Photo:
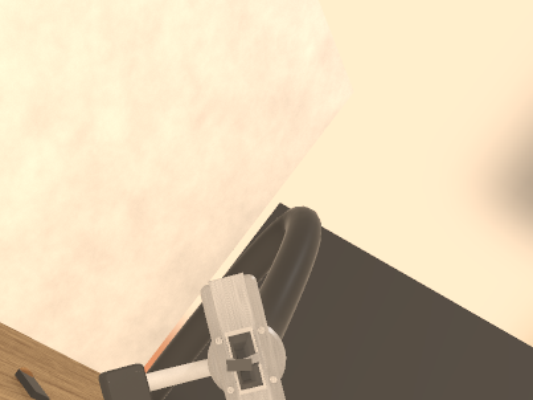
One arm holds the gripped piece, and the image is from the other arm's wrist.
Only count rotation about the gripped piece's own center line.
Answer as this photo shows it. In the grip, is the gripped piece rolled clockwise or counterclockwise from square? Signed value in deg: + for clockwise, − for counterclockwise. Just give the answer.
11

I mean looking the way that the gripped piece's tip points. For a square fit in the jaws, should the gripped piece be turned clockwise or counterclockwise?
Clockwise

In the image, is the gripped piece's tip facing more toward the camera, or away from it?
Toward
